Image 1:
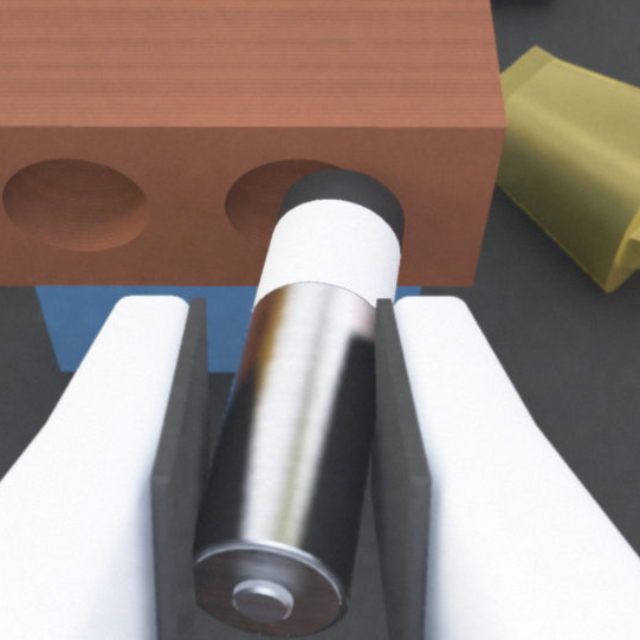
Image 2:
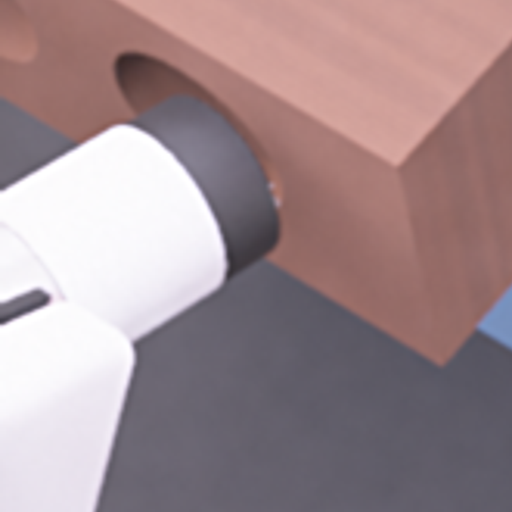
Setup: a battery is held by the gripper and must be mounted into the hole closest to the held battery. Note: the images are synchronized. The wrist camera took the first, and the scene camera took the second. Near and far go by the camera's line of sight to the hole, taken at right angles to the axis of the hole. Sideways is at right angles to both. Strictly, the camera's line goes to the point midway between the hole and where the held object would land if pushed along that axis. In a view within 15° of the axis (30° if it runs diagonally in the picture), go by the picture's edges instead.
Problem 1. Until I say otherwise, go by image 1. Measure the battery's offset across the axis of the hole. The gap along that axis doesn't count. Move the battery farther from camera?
Yes
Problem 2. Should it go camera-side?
No.
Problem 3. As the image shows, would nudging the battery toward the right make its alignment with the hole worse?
Yes
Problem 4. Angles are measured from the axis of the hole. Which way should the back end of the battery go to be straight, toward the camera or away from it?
Away from the camera, by 12°.
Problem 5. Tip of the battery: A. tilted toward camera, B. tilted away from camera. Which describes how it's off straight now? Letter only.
B
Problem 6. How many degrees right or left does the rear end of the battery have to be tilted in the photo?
9° right.
